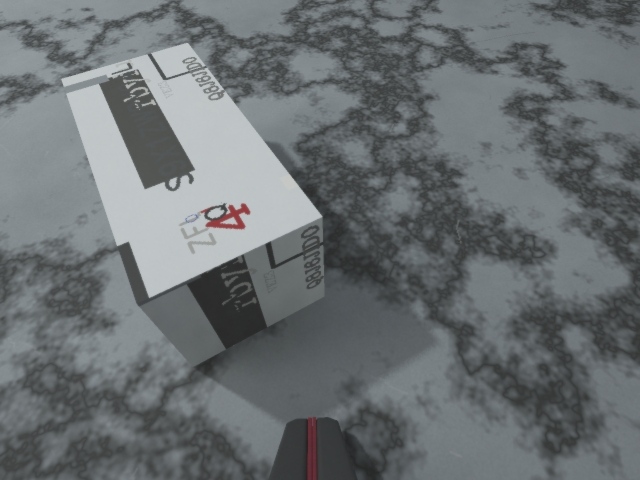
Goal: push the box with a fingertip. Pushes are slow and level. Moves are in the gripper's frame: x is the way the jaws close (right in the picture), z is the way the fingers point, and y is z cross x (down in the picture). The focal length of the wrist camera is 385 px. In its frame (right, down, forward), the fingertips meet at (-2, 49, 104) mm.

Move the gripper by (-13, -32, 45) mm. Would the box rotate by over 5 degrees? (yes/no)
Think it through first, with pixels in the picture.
The push goes from (312, 422) to (269, 254).
In the picture, it goes mostly up.
The center of mass is at (189, 185). Projected to the push's height, it's at (203, 216).
The push's line passes right of the center of mass.
Pushing up, right of the center of mass, turns it counterclockwise.
Answer: yes

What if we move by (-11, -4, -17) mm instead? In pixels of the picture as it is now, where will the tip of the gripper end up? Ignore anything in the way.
(263, 469)

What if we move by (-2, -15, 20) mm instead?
(303, 335)
